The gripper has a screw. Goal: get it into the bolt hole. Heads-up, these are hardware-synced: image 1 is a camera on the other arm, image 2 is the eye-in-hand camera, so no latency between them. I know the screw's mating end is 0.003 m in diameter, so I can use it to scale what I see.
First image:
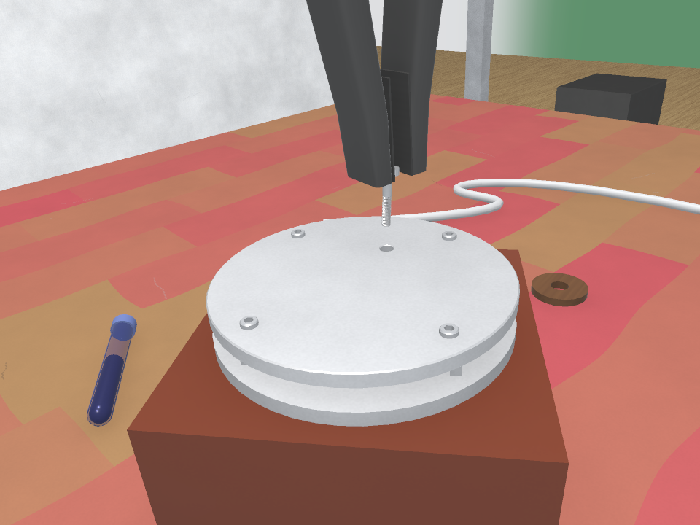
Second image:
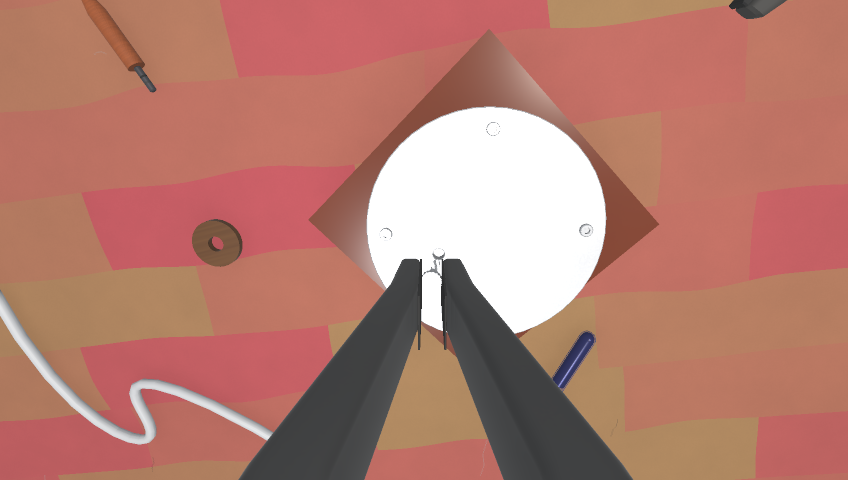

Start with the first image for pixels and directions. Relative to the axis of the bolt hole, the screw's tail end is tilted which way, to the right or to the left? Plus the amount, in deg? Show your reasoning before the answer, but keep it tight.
Tip at (386, 224)
10 mm back along its center line: (386, 195)
If it were straight, that would be at (385, 196)
The difference has a component of 1.8 px to the right
At about 3.15 px/mm, that's 1.8 / 3.15 = 0.6 mm
Its tail end leans asin(0.6 / 10) = 3° that way, so its tip points to the left
So: 3° right
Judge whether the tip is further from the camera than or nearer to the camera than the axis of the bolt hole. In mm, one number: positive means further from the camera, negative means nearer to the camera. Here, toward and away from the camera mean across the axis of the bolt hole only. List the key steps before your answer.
The first image: tip at (386, 224), bolt hole at (386, 248)
The second image: tip at (436, 263), bolt hole at (438, 254)
Let g be the gap along the axis, d the offset away from the first image's camera, and s the offset to the right in the first image
s ≈ 0.0 mm
In the first image it looks 7.6 mm out along the axis: 0.9 g + 0.44 d = 7.6
In the second image it looks 3.3 mm out along the axis: 0.31 g + 0.76 d - 0.57 s = 3.3
Solving: g = 7.9 mm, d = 1.1 mm
So: 1.1
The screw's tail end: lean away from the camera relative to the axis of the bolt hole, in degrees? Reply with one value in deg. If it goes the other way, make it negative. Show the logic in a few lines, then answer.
Tip at (386, 224)
10 mm back along its center line: (386, 195)
If it were straight, that would be at (385, 196)
The difference has a component of 0.5 px further from the camera
At about 1.14 px/mm, that's 0.5 / 1.14 = 0.4 mm
Its tail end leans asin(0.4 / 10) = 2° that way, so its tip points nearer to the camera
So: 2
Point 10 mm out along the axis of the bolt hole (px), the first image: (385, 220)
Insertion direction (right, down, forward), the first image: [0.06, 0.88, 0.46]
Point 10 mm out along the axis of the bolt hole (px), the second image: (438, 262)
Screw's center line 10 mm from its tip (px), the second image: (433, 272)
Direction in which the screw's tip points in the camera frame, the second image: [0.11, -0.28, 0.96]
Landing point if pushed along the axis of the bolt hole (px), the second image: (436, 256)
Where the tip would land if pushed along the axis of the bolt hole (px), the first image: (386, 246)
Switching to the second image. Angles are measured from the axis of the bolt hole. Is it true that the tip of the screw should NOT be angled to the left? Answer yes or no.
no
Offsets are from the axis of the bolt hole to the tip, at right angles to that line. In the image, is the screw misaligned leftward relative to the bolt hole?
Yes
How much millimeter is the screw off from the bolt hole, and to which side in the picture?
0.7 mm to the left
